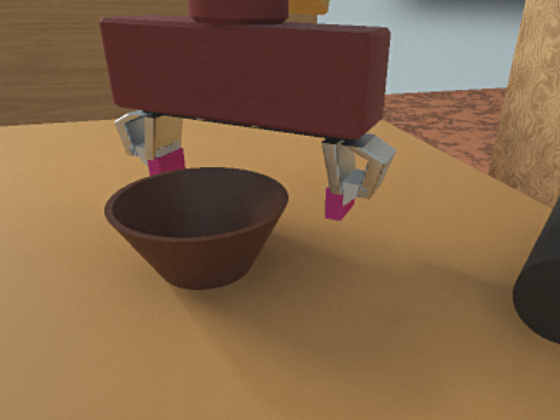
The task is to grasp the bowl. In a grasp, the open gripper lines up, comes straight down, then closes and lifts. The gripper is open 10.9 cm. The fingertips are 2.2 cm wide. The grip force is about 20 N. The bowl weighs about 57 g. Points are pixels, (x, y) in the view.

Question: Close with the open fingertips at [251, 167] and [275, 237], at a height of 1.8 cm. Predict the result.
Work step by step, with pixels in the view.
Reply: Way in: a finger hits the bowl at [283, 208].
Answer: A finger hits the bowl on the way in.
